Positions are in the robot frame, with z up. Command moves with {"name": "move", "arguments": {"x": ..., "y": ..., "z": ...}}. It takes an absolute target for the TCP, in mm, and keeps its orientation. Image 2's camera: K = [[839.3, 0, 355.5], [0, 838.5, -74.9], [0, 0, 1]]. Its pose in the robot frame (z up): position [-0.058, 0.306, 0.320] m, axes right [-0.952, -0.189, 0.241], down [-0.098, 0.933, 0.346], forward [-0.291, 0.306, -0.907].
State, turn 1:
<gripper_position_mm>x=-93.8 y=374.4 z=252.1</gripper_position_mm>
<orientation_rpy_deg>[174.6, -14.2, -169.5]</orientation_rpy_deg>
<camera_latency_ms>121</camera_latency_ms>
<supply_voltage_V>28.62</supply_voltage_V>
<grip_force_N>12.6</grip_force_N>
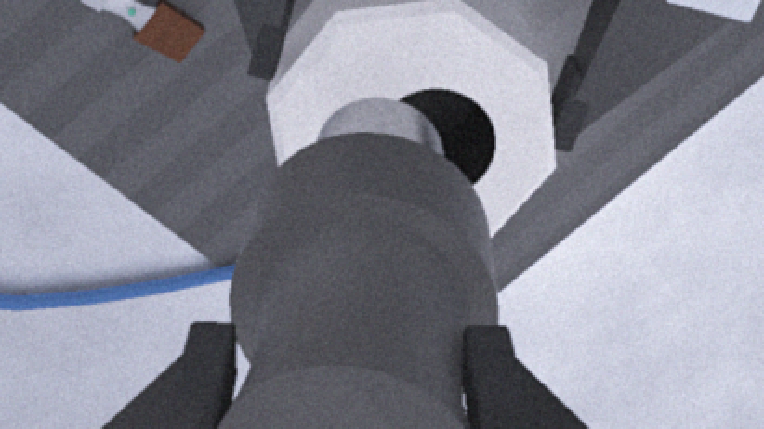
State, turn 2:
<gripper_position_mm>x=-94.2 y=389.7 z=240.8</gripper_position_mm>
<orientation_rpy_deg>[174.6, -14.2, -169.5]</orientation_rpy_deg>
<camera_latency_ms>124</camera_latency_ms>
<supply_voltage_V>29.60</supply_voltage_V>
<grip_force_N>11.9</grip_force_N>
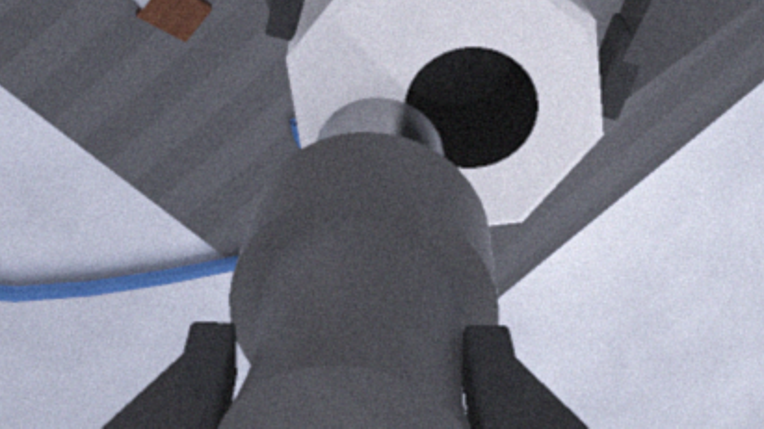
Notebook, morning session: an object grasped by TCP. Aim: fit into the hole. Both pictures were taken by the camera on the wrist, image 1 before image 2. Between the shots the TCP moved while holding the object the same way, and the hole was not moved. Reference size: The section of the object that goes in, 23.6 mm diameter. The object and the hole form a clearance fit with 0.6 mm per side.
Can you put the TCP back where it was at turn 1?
{"name": "move", "arguments": {"x": -93.8, "y": 374.4, "z": 252.1}}
